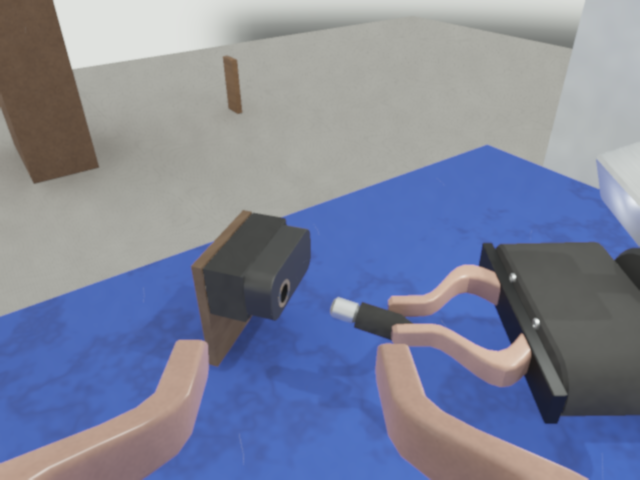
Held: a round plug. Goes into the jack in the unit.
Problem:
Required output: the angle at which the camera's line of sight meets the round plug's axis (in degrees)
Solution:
81
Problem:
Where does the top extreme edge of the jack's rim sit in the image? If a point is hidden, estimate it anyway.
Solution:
(286, 283)
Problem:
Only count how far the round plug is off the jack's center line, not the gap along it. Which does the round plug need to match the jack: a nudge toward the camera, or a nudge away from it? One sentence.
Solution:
It needs a nudge away from the camera.
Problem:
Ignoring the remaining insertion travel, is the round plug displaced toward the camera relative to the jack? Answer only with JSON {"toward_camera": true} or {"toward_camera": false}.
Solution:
{"toward_camera": true}
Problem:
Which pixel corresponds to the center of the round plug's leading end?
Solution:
(332, 306)
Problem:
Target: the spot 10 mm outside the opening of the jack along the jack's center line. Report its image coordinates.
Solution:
(301, 296)
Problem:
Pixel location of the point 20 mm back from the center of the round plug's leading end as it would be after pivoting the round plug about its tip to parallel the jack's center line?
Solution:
(370, 314)
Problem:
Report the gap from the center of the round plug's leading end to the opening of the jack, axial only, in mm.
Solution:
29.9
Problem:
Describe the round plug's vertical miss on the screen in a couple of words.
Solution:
Too far down
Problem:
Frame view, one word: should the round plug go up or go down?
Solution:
up
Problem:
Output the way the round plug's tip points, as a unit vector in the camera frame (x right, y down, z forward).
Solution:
[-0.93, -0.29, 0.21]
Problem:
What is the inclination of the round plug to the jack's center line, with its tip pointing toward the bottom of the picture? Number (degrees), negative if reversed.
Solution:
-6
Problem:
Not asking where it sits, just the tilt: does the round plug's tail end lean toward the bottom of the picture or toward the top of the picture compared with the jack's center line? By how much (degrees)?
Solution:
6 deg down
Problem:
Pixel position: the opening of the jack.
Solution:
(284, 293)
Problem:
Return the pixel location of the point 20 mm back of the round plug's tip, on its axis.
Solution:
(369, 318)
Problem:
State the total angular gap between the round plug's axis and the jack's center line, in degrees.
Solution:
8
